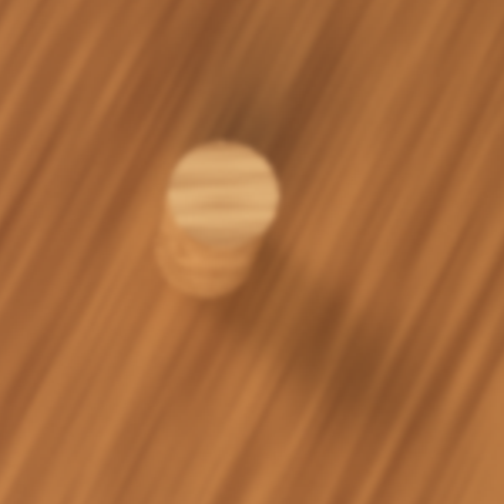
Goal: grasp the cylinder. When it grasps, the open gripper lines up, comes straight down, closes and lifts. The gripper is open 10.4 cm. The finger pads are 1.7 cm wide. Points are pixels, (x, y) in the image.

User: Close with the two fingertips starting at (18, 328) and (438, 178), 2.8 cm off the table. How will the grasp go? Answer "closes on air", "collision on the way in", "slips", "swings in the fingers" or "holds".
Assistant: holds
